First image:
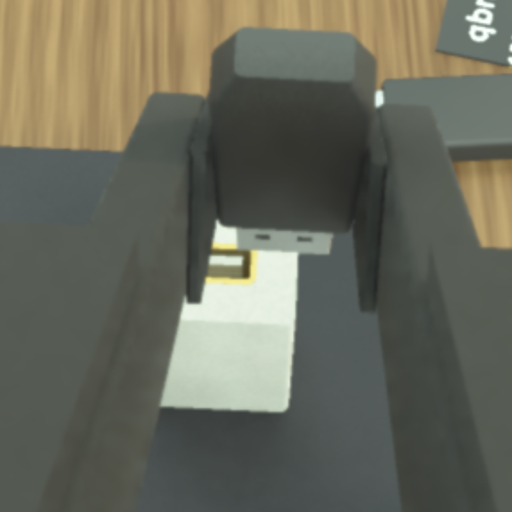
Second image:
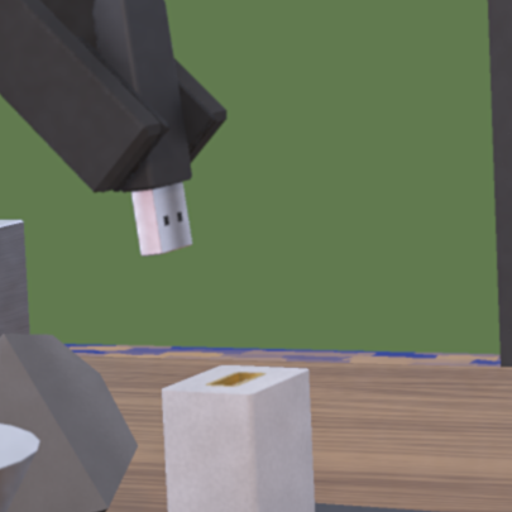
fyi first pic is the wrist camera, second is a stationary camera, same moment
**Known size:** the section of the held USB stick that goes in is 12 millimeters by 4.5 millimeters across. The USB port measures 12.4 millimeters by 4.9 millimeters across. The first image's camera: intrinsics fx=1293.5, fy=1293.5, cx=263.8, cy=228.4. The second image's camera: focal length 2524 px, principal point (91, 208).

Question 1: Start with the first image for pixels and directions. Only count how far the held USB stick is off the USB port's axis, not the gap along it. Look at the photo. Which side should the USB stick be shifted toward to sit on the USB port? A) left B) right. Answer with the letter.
A
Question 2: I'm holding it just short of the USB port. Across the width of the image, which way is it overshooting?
To the right.
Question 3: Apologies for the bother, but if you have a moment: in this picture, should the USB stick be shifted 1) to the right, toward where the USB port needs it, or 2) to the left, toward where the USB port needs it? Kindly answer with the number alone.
2
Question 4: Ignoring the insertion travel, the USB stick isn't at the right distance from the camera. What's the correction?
Move it farther from the camera.
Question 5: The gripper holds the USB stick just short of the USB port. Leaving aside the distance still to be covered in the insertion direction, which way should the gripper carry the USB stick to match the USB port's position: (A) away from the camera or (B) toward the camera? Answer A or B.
A
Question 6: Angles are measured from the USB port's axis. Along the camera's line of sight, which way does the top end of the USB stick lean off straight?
Toward the camera
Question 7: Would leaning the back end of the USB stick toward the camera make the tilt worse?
Yes
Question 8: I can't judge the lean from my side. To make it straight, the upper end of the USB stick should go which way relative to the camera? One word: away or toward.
away
